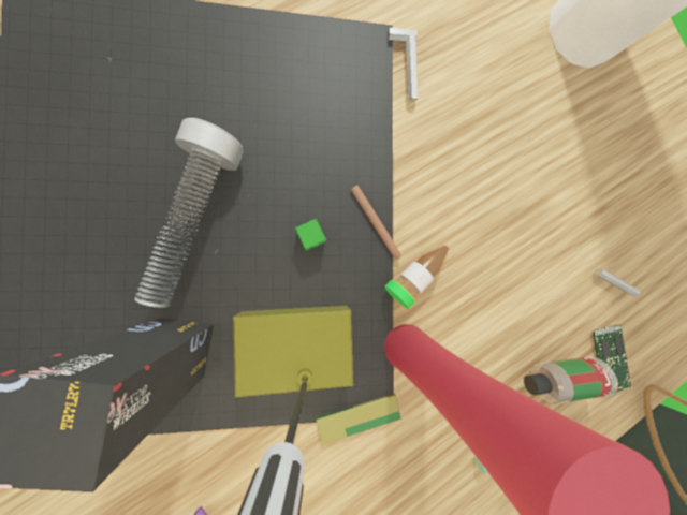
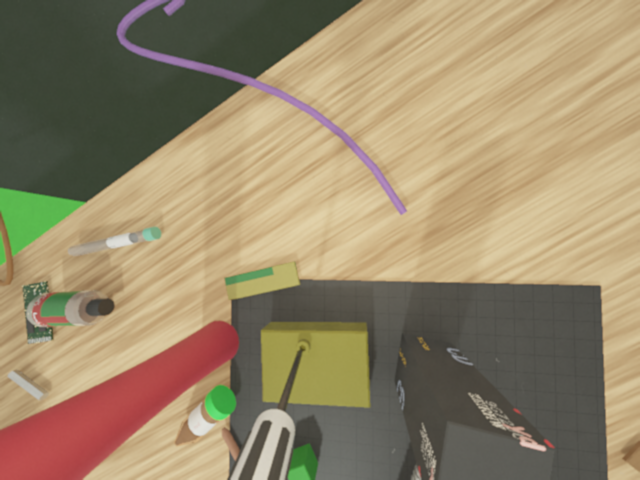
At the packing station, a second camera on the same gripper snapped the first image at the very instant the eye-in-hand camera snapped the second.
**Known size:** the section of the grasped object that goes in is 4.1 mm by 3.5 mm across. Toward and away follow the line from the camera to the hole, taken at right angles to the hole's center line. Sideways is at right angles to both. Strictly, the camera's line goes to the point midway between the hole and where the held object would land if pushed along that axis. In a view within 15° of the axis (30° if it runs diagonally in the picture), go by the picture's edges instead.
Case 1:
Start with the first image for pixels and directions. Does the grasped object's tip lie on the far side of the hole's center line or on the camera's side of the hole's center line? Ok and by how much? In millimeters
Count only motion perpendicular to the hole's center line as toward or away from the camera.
0 mm
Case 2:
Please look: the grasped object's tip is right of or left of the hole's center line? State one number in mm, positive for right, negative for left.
0
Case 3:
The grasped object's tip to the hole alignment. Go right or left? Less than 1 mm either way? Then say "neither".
neither
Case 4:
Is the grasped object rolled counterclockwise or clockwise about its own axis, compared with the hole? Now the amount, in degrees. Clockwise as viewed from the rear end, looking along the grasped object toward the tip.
Hard to tell from this view: somewhere between 26° clockwise and 14° counterclockwise. A closer look or another angle would help.
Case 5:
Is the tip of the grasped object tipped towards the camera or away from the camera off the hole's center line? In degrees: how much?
Away, 1°
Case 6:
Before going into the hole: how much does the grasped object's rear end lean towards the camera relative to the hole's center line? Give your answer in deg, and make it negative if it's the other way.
+1
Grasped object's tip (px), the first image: [304, 384]
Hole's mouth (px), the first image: [304, 378]
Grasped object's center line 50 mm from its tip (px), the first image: [291, 433]
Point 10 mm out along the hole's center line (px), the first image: [304, 385]
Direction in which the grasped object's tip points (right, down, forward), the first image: [-0.04, 0.05, 1.00]
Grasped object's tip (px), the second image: [300, 352]
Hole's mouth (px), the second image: [302, 348]
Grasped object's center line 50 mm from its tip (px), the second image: [284, 399]
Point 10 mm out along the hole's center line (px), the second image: [298, 354]
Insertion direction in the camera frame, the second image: [0.15, 0.03, 0.99]
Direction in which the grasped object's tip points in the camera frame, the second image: [0.06, 0.01, 1.00]
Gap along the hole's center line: 7 mm
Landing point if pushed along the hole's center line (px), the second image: [302, 348]
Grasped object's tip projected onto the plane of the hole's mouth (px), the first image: [304, 379]
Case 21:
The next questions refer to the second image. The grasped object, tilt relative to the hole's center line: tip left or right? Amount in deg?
Left, 5°
